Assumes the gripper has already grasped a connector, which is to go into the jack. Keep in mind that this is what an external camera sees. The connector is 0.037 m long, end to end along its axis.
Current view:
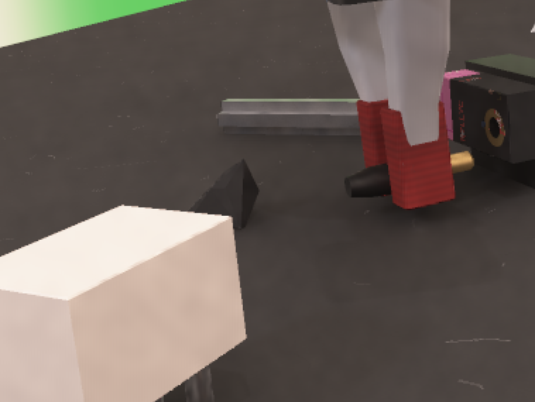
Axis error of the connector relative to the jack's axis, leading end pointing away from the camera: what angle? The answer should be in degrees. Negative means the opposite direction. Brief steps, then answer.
Leading end at (470, 159)
30 mm back along its center line: (373, 181)
If it were straight, that would be at (375, 179)
The difference has a component of 2.5 px farther from the camera
At about 1.35 px/mm, that's 2.5 / 1.35 = 1.9 mm
Its rear end leans asin(1.9 / 30) = 4° that way, so its leading end points closer to the camera
So: -4

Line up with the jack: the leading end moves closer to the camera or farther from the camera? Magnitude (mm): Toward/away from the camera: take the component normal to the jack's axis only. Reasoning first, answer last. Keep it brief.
Leading end at (470, 159), jack at (494, 127)
Gap along the axis ≈ 6.2 mm
Pushed straight in, it lands at (489, 155)
Its miss has a component of 10.1 px farther from the camera
Scale that way ≈ 1.67 px/mm
Offset = 10.1 / 1.67 = 6.0 mm
So: closer, 6.0 mm

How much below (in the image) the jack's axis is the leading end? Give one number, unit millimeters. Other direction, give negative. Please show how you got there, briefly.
Leading end at (470, 159), jack at (494, 127)
Gap along the axis ≈ 6.2 mm
Pushed straight in, it lands at (489, 155)
Its miss has a component of 26.6 px down in the image
Scale that way ≈ 3.5 px/mm
Offset = 26.6 / 3.5 = 7.6 mm
So: 7.6
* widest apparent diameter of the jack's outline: 21 px
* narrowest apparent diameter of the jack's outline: 10 px
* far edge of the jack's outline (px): (489, 128)
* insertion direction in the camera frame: [0.89, -0.16, 0.43]
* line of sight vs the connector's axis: 66 degrees
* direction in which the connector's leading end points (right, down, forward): [0.91, -0.19, 0.37]
